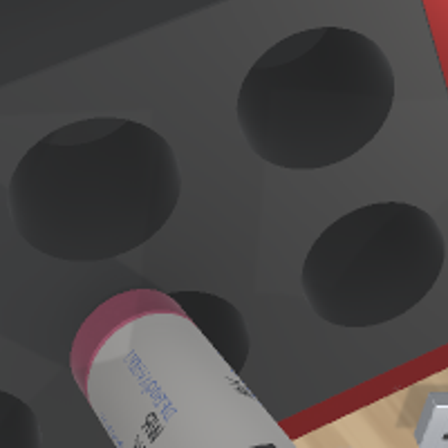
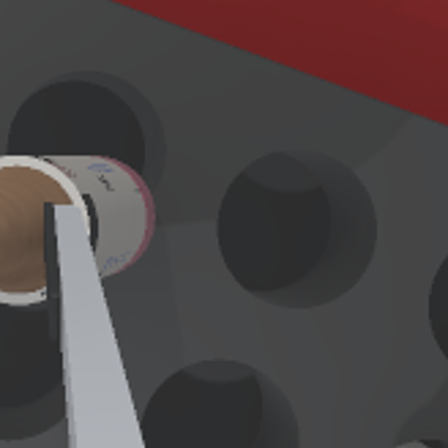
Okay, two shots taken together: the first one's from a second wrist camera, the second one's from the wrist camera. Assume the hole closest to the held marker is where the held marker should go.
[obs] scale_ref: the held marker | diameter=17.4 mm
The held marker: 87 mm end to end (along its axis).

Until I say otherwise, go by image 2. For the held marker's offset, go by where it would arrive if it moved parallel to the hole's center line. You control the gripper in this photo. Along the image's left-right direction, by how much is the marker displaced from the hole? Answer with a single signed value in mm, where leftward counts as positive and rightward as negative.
-1.3 mm
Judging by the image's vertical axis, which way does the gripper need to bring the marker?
Up
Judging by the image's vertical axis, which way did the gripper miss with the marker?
Down
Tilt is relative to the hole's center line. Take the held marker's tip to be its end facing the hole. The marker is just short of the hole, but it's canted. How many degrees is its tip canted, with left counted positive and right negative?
-15°
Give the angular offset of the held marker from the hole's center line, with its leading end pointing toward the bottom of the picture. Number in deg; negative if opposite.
0
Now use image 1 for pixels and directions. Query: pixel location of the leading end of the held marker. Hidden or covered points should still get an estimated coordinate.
[127, 342]
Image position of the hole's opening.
[173, 355]
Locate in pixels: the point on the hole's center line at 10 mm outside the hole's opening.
[184, 401]
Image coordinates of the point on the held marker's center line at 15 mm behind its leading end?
[164, 393]
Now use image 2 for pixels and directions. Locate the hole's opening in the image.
[86, 149]
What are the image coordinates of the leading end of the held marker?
[97, 215]
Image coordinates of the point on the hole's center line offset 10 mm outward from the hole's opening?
[91, 149]
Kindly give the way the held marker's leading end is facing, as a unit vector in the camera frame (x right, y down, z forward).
[0.27, 0.03, 0.96]
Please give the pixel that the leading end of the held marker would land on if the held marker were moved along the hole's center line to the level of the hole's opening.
[95, 214]
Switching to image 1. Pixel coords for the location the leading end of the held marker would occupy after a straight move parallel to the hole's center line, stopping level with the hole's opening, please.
[124, 328]
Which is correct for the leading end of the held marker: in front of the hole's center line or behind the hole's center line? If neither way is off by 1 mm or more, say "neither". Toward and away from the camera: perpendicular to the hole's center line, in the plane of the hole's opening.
In front
